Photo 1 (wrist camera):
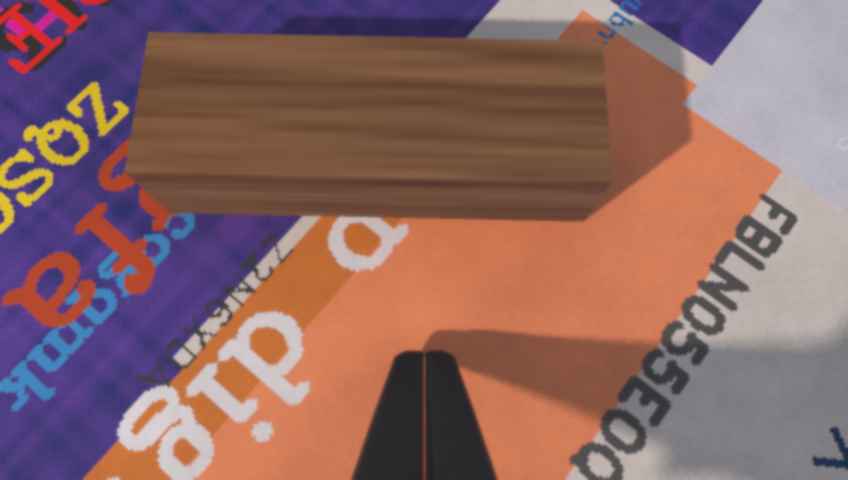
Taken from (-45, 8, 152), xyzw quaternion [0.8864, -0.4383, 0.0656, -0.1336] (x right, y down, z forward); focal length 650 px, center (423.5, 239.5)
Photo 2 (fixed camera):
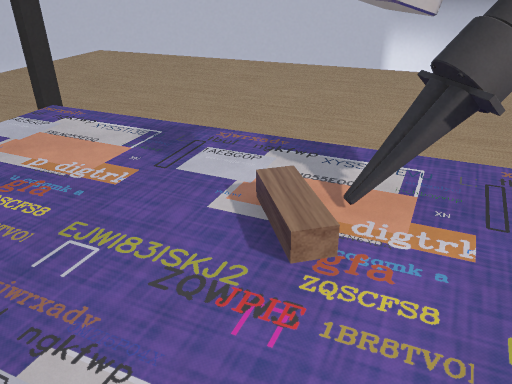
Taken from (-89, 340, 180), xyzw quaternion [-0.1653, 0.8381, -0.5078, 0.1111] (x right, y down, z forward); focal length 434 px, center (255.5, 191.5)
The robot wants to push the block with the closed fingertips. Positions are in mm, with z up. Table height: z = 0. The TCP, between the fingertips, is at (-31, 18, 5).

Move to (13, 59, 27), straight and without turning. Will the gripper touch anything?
Yes.

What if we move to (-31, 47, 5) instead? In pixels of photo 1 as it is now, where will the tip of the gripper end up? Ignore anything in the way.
(325, 280)

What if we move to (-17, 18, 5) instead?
(463, 306)
